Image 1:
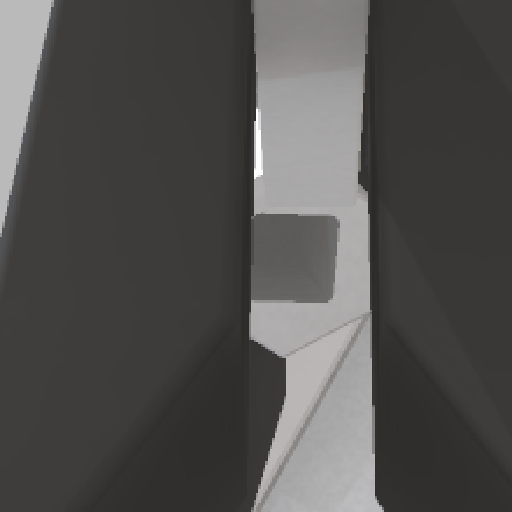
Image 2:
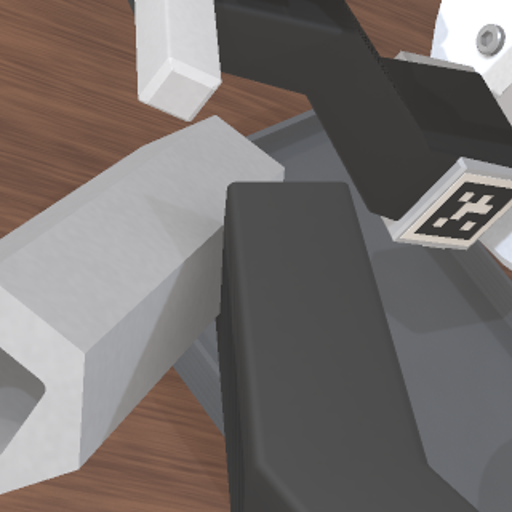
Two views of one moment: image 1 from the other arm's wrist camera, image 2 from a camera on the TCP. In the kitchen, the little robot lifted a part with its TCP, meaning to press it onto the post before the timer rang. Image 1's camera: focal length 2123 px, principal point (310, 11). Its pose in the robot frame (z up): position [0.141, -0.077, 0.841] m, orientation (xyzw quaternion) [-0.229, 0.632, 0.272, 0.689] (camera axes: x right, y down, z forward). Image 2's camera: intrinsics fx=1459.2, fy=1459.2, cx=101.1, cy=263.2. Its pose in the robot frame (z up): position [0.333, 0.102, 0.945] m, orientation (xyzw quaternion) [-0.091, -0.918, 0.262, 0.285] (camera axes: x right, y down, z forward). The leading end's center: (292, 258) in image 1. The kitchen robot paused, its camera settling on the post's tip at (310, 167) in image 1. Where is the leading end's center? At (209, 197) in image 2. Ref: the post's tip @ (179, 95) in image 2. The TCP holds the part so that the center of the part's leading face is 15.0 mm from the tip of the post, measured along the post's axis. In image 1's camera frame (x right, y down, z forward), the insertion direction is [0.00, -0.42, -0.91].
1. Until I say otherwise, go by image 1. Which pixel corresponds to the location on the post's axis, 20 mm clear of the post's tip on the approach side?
(310, 257)
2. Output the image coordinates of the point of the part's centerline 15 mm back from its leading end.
(257, 211)
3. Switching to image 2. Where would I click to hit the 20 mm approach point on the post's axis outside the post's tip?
(189, 237)
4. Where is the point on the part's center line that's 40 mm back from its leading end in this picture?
(36, 344)
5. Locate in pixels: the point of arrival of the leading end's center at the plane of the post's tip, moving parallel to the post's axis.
(201, 92)
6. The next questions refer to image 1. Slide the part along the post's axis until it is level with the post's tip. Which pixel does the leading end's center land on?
(291, 190)
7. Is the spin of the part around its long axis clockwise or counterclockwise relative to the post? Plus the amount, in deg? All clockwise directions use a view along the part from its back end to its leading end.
counterclockwise, 1°
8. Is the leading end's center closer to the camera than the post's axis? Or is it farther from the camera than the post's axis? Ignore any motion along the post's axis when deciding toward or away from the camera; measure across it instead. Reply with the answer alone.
closer
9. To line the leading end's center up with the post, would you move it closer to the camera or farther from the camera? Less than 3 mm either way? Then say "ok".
ok
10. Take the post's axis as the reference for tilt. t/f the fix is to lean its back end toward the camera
true
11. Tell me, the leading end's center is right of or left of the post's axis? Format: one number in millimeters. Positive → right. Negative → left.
-1
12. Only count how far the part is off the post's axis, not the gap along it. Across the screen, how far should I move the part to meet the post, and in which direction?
1 mm to the right
